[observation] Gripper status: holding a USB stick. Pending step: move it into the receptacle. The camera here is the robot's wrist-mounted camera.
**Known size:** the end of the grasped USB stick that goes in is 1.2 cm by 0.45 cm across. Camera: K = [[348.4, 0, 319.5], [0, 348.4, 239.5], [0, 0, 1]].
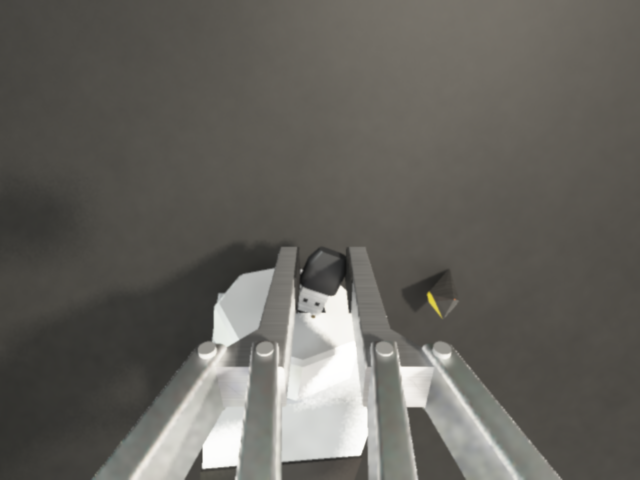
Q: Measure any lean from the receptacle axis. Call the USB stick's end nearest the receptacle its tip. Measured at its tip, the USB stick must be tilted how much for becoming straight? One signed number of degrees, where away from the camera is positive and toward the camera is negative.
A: +4°
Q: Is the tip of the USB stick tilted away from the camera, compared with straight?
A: No
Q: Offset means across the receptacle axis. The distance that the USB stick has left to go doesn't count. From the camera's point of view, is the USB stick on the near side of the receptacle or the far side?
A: The near side.
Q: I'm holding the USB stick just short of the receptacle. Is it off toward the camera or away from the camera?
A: It's off toward the camera.
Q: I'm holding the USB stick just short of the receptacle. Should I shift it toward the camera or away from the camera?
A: I should shift it away from the camera.
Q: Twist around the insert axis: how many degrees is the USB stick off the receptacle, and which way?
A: 10°, clockwise
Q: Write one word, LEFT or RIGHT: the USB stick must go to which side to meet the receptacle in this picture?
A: RIGHT
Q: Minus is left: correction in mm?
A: 2.2 mm
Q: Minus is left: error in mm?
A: -2.2 mm
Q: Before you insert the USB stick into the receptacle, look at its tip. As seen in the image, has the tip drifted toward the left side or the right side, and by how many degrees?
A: The left side, 13 degrees
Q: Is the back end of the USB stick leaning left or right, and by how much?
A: Right, 13°
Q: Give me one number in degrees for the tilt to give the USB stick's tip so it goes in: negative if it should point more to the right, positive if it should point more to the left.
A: -13°
